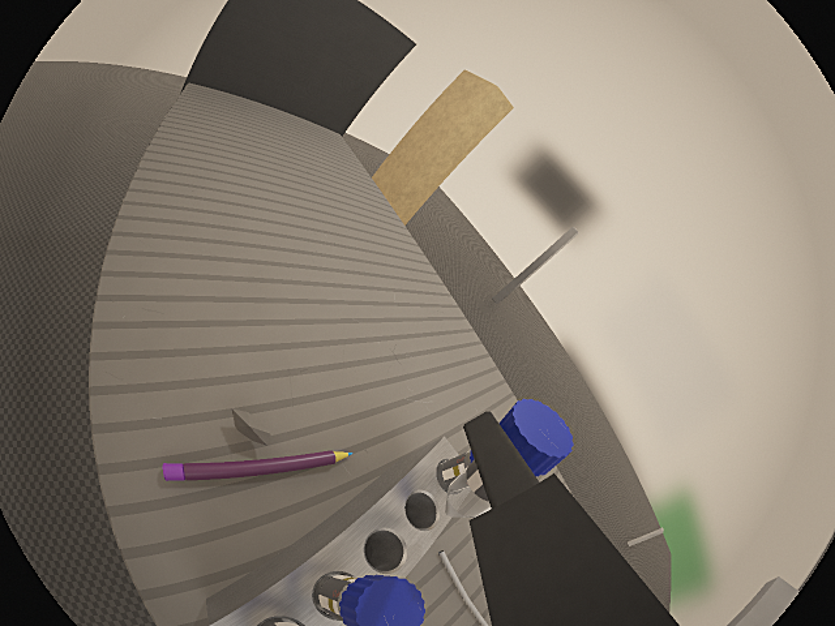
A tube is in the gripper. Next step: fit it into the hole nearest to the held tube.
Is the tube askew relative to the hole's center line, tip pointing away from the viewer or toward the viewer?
Away
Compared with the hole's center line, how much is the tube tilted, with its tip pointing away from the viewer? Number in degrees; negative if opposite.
12
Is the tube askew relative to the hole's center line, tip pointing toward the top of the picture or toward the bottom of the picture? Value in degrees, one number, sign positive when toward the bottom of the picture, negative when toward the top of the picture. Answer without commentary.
15
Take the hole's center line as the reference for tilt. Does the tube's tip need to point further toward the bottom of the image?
No
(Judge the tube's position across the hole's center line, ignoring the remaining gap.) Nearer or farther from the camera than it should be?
nearer
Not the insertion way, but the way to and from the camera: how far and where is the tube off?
1.8 mm too close to the camera
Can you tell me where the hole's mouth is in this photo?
[423, 510]
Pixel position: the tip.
[449, 512]
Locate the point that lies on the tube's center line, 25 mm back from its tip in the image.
[471, 494]
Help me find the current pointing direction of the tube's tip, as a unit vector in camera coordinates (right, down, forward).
[-0.38, 0.81, 0.44]
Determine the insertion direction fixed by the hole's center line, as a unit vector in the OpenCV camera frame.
[-0.63, 0.60, 0.50]
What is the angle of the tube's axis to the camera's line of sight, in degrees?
35
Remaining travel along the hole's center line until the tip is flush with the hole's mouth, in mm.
24.7 mm
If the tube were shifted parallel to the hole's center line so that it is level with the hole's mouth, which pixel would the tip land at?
[422, 518]
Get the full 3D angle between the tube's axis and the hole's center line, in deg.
19
